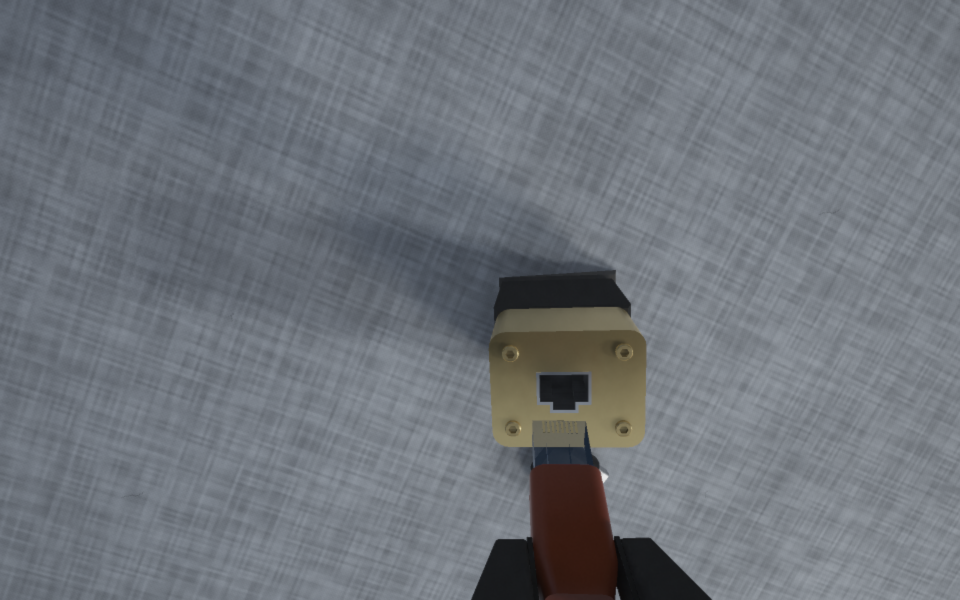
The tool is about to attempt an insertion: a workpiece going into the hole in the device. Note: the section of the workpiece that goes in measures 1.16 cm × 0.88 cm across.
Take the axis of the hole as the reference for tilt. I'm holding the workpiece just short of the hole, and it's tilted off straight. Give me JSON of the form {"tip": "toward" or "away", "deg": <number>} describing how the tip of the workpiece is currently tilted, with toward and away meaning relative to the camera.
{"tip": "toward", "deg": 18}
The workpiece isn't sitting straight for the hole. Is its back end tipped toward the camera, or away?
Away
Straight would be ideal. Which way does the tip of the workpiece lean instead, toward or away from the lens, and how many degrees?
Toward the lens, 18°
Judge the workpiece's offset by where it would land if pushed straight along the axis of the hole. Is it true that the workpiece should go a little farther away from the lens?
No
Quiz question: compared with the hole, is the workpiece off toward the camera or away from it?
Away from it
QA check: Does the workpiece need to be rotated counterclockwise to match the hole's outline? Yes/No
Yes
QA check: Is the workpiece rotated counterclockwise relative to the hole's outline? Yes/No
No
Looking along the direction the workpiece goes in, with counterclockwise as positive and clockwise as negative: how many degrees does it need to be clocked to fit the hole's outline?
2°
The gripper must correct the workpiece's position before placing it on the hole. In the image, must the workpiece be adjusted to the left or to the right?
To the right
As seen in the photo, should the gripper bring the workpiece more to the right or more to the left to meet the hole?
It should bring it more to the right.
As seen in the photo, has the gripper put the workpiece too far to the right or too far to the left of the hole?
It has put it too far to the left.
